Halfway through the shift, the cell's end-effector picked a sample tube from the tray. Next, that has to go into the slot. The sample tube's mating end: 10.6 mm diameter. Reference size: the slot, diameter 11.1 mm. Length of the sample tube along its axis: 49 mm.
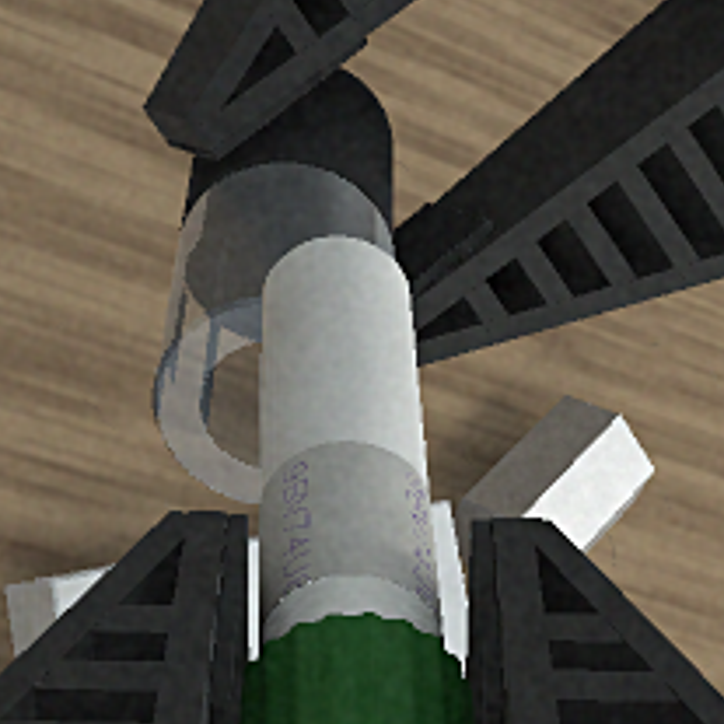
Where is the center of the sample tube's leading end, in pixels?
(335, 292)
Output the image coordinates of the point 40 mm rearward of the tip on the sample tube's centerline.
(353, 698)
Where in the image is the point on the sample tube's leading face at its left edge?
(269, 290)
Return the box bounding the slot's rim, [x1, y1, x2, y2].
[200, 341, 347, 468]
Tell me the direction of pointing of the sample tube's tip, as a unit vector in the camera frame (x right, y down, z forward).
[-0.02, -0.44, 0.90]
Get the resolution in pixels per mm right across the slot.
13.4
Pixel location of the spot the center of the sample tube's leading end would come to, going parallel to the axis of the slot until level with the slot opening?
(336, 271)
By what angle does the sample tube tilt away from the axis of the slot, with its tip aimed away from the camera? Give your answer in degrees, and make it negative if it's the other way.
-4.7
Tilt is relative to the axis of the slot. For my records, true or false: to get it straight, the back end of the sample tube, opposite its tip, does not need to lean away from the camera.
True
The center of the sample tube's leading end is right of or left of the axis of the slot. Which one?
Right
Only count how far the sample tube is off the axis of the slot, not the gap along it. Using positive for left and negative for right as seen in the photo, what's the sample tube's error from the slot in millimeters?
-4.0 mm
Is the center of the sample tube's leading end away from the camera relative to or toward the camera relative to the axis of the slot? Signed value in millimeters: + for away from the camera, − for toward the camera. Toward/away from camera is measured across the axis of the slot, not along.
-11.6
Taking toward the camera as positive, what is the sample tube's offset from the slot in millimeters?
11.6 mm
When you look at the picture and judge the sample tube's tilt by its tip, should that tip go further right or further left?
The tip should go further right.
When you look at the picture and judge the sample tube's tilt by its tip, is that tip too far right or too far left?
The tip is too far left.
